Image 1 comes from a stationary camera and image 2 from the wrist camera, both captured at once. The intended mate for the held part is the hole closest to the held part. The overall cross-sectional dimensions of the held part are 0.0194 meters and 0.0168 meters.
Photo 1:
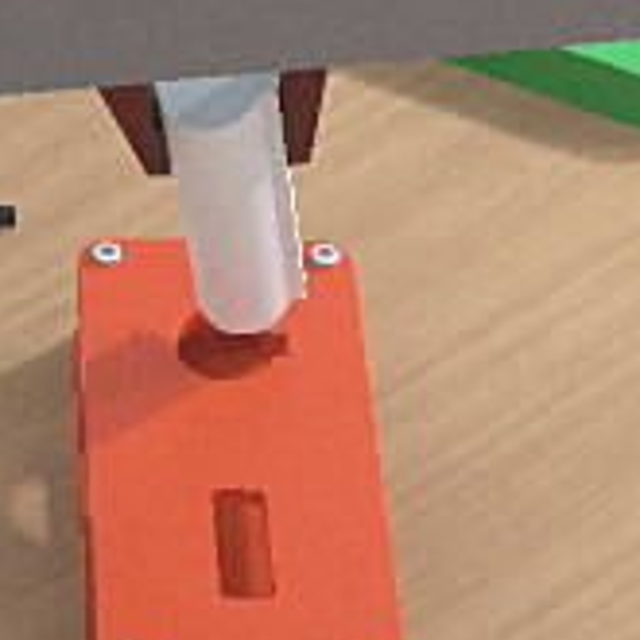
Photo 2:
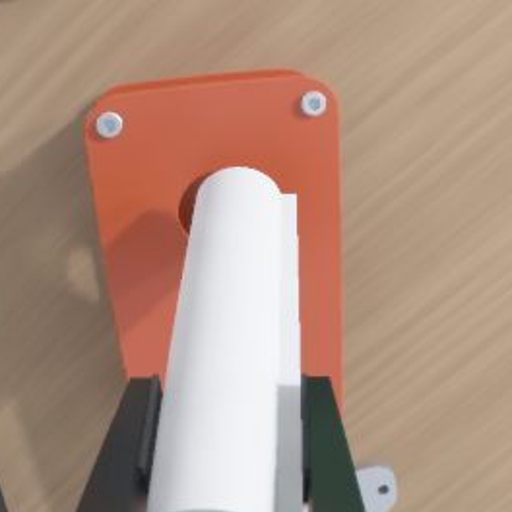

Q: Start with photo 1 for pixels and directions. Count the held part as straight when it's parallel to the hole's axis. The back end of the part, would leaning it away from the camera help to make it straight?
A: Yes
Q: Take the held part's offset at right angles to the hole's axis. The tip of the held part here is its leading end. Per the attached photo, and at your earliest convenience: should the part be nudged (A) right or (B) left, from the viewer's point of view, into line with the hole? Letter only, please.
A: B
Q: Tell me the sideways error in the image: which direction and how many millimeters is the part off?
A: Right, 2.5 mm
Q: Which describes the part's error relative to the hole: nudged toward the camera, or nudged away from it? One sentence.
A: It's nudged away from the camera.
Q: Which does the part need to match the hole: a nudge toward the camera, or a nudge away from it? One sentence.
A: It needs a nudge toward the camera.
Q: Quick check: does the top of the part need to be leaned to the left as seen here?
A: No.
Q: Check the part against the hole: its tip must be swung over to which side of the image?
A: Left
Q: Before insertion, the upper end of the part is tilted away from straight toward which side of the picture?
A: Left
